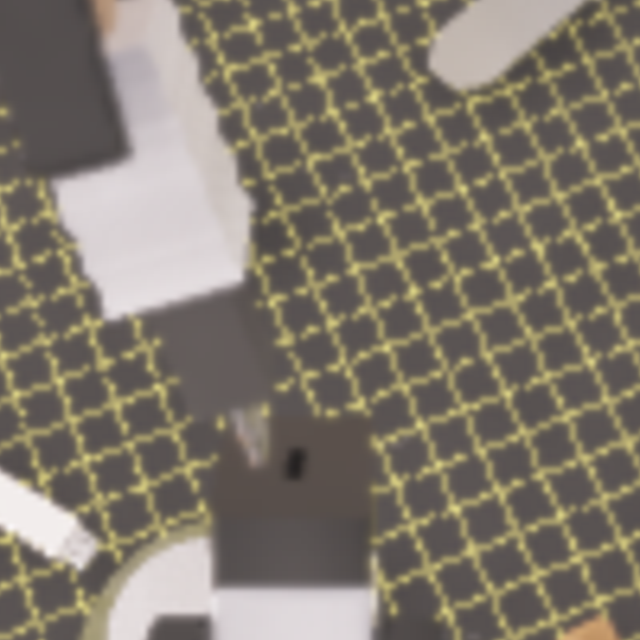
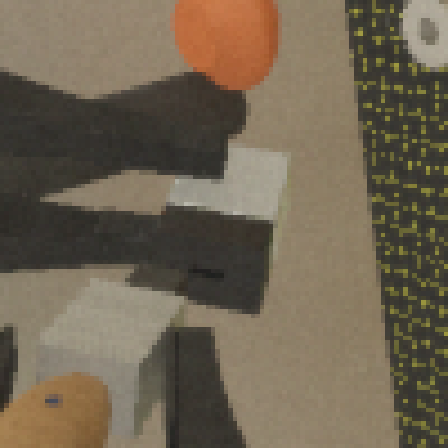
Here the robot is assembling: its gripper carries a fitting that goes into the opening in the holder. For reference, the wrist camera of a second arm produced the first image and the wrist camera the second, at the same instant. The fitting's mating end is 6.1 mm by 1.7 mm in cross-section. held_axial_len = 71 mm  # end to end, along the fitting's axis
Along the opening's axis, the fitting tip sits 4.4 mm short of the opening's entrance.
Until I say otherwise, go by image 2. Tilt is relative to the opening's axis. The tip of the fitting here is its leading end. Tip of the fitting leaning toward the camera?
No
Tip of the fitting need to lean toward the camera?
Yes
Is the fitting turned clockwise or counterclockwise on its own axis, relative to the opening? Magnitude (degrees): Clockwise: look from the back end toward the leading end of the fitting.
Can't tell exactly from this view: somewhere between 3° clockwise and 27° counterclockwise. A closer look or another angle would help.
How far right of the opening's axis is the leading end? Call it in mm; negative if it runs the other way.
-5
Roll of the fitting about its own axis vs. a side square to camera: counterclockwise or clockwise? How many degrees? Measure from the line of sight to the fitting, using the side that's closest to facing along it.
Can't tell exactly from this view: probably between 4° counterclockwise and 44° counterclockwise. A closer look or another angle would help.
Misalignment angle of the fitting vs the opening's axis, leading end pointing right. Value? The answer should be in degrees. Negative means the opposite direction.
7
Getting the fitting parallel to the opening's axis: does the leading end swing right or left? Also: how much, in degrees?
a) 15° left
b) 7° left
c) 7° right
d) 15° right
b
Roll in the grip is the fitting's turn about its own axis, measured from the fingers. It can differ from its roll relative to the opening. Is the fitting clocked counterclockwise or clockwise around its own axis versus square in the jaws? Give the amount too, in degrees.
Hard to tell from this view: somewhere between 16° clockwise and 14° counterclockwise. I'd look again from closer, or from another side.
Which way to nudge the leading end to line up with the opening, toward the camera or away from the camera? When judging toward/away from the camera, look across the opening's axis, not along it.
Away
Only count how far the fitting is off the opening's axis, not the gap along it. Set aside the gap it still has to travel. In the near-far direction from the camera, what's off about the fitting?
It's too near the camera.
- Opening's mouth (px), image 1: [295, 463]
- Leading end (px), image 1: [261, 449]
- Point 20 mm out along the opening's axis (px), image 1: [291, 277]
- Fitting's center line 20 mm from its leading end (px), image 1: [186, 269]
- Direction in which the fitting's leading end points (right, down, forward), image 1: [0.28, 0.84, 0.47]
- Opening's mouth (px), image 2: [207, 273]
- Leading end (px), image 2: [174, 272]
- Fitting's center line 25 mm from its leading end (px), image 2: [127, 334]
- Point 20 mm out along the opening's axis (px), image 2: [179, 353]
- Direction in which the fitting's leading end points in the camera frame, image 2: [0.28, -0.24, 0.93]
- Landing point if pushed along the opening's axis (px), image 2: [180, 255]
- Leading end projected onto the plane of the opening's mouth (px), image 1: [262, 489]
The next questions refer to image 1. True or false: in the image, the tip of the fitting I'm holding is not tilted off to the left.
True
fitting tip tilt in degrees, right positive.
18
